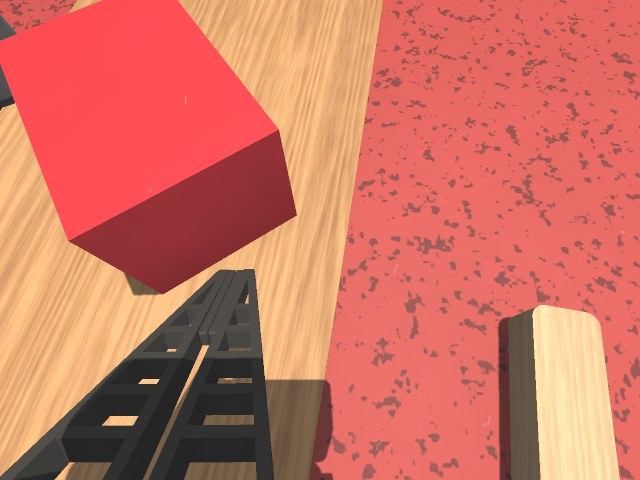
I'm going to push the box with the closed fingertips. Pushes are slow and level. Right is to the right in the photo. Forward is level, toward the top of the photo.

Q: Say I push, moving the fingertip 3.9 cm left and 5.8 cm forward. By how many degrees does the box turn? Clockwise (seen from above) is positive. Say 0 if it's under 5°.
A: 0

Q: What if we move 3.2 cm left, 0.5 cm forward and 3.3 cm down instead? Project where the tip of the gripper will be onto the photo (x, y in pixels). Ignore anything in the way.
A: [185, 289]

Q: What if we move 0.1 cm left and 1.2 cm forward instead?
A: [239, 242]

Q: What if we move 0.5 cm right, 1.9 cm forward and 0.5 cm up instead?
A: [253, 217]

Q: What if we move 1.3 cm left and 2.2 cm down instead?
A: [219, 292]
